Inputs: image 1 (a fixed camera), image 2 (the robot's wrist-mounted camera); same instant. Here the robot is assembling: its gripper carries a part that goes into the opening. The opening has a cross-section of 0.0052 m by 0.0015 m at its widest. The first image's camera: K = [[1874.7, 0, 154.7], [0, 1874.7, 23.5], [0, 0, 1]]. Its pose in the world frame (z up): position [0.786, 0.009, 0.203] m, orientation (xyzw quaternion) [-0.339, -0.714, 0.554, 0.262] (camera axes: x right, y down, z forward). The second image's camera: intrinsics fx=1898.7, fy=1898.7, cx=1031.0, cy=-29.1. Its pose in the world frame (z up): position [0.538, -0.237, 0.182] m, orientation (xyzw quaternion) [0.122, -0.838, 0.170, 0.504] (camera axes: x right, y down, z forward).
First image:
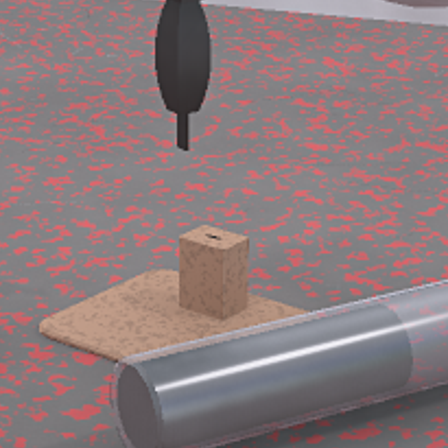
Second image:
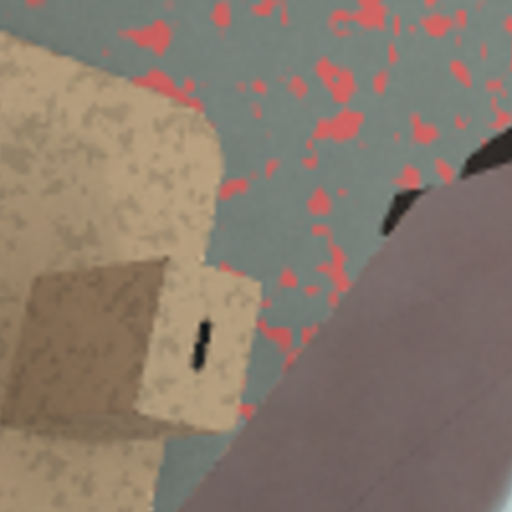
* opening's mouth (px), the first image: (213, 237)
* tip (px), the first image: (182, 148)
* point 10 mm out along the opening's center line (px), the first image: (214, 201)
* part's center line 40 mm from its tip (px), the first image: (183, 3)
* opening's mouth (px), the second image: (201, 345)
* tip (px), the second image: (392, 214)
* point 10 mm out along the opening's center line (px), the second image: (274, 337)
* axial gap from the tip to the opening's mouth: 23 mm
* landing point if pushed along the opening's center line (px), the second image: (226, 238)
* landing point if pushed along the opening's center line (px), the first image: (182, 227)
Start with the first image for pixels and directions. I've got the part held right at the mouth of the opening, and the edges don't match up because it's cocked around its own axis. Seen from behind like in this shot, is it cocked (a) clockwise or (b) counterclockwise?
a
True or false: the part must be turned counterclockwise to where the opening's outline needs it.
True
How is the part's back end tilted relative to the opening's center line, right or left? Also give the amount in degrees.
0°
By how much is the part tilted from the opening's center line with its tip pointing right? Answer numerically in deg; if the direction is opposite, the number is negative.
0
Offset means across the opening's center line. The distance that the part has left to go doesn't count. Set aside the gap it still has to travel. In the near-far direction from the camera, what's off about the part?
It's too far from the camera.
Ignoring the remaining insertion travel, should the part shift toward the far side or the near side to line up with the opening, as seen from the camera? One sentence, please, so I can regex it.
It should shift toward the near side.
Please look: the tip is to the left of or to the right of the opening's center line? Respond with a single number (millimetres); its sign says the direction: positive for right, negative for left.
-8
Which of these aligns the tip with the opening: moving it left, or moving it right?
right
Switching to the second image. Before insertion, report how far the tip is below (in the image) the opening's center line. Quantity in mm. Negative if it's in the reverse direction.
-10
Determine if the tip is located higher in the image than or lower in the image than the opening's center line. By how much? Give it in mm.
higher, 10 mm
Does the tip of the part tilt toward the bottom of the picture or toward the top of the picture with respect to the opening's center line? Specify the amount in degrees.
Hard to tell from this view: probably between 25° up and 4° down. I'd look again from closer, or from another side.
